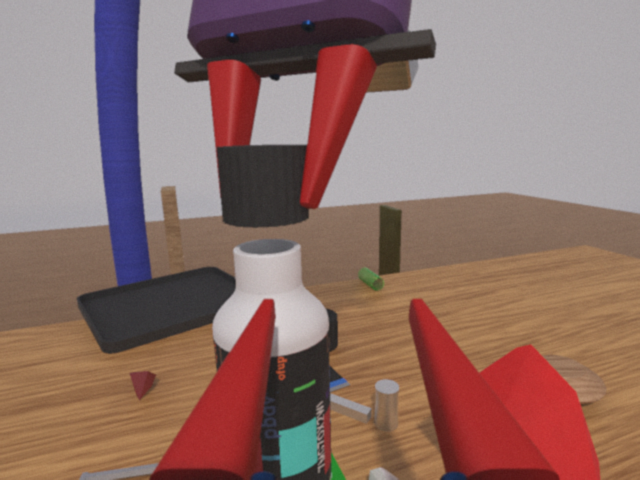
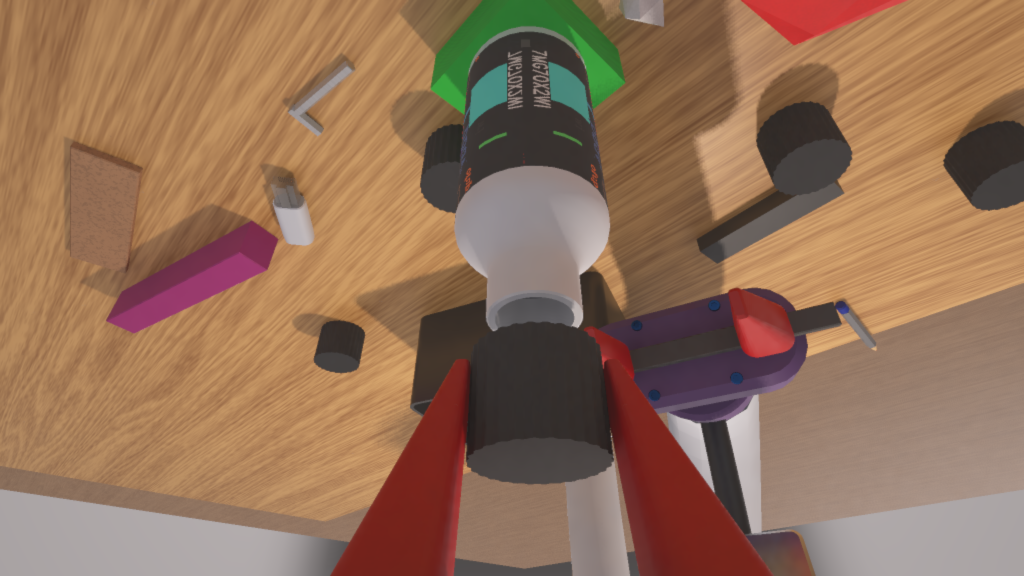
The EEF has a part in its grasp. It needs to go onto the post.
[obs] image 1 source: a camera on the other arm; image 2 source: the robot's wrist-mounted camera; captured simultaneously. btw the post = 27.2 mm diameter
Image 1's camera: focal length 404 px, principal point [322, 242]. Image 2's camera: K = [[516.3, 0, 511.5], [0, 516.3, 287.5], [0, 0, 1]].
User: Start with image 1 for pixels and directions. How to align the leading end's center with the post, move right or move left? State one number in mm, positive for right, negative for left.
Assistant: 0
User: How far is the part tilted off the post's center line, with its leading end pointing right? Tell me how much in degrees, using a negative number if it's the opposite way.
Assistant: 0
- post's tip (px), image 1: [267, 246]
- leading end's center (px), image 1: [266, 218]
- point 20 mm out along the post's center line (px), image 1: [264, 198]
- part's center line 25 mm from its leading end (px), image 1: [262, 154]
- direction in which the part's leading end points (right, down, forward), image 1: [0.02, 0.97, 0.26]
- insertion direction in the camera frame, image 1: [0.02, 0.97, 0.26]
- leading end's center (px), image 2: [535, 355]
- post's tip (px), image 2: [534, 319]
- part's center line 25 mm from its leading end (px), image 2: [539, 448]
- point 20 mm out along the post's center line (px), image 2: [536, 385]
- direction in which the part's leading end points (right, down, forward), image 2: [0.00, -0.81, 0.59]
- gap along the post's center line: 12 mm
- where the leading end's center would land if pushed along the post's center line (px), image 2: [534, 318]
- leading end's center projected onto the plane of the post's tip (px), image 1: [268, 246]
